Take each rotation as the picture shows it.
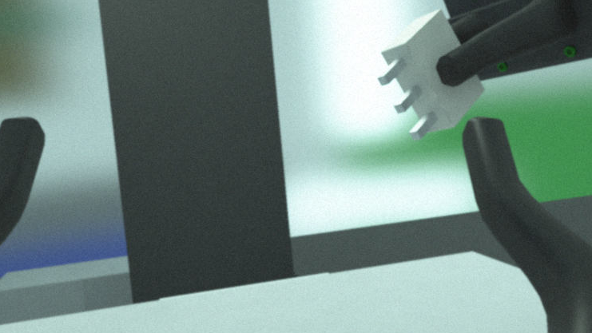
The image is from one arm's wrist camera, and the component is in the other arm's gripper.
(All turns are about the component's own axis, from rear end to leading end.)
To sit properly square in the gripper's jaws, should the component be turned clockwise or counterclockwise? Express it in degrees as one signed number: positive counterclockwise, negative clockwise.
0
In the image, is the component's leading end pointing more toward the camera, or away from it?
Toward
